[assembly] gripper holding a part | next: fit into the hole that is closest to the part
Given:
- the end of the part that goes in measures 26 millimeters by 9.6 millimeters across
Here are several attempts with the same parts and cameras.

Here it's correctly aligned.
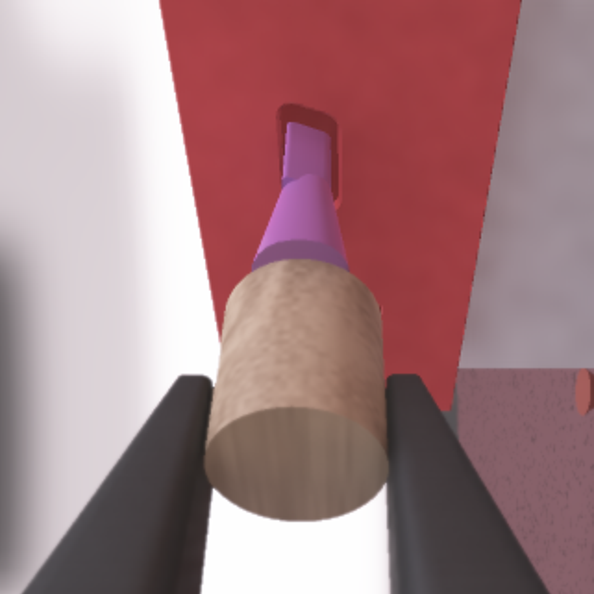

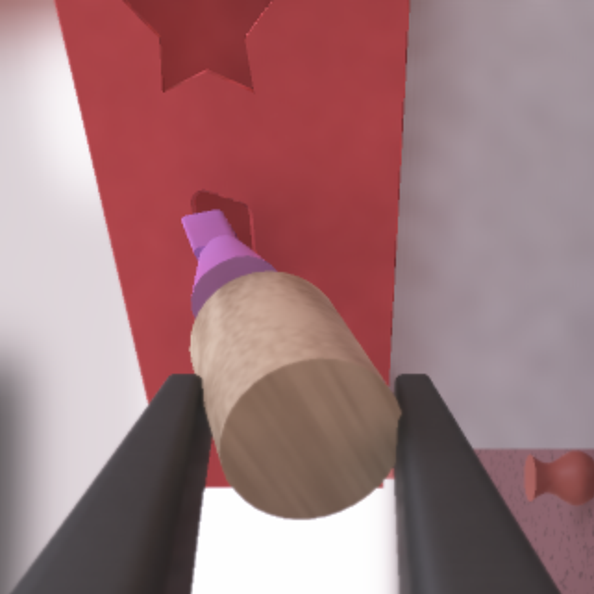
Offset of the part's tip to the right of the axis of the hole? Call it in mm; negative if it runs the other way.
-0.5

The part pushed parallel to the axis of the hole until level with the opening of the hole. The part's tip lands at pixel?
(225, 245)

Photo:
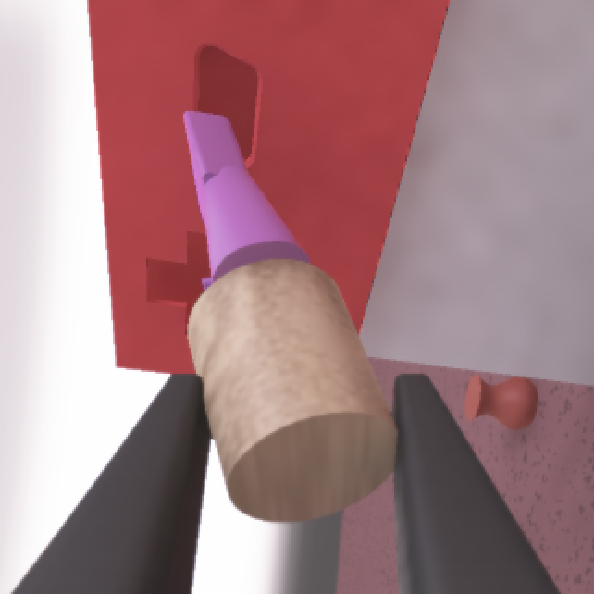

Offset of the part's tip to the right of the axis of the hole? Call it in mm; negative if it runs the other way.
-1.2

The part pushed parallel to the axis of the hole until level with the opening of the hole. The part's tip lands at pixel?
(216, 138)

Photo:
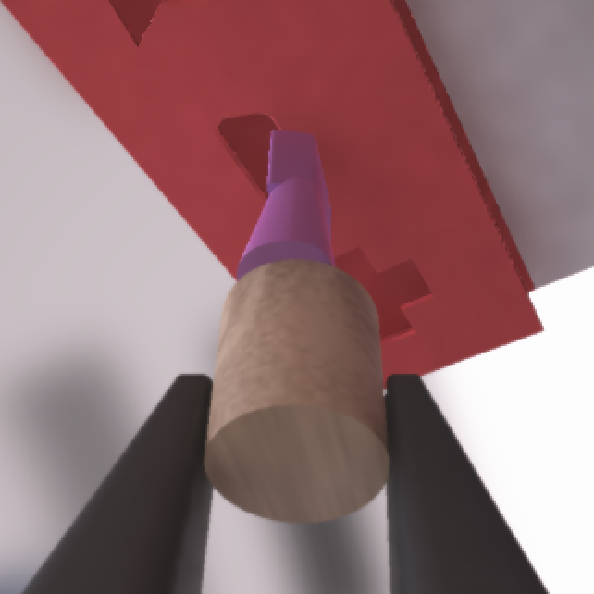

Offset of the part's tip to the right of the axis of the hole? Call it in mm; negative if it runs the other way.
8.3

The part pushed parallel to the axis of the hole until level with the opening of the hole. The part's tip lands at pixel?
(305, 147)

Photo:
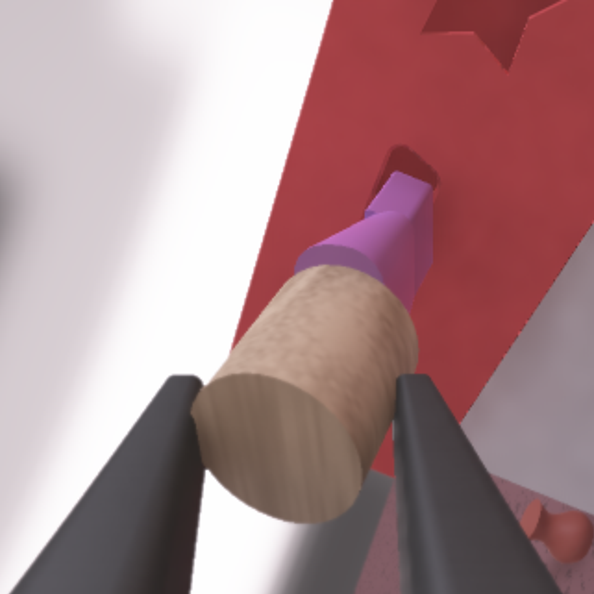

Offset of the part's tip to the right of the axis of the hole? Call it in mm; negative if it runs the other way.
5.2

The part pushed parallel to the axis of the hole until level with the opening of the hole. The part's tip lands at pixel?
(416, 219)

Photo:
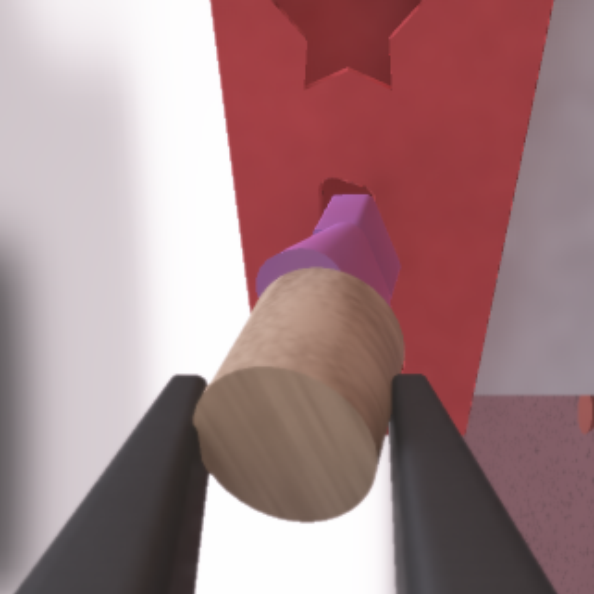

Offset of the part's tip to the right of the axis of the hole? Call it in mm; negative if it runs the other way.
5.9

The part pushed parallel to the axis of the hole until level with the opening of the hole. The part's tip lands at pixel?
(368, 203)

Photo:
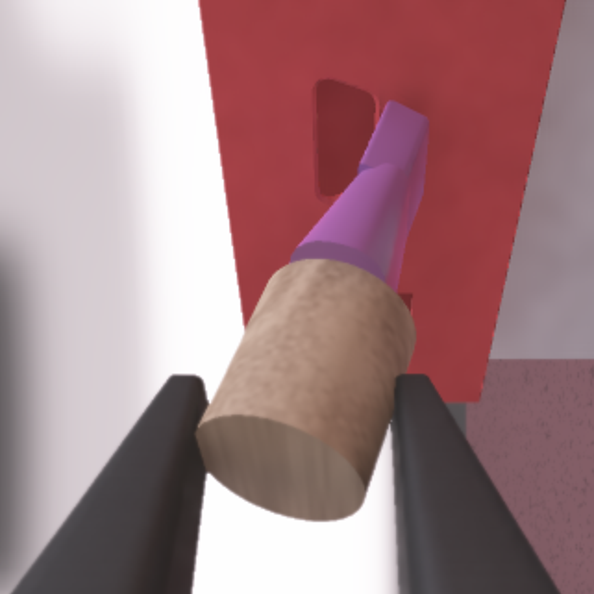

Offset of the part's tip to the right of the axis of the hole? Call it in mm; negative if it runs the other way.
13.6

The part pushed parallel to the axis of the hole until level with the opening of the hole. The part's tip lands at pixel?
(405, 144)
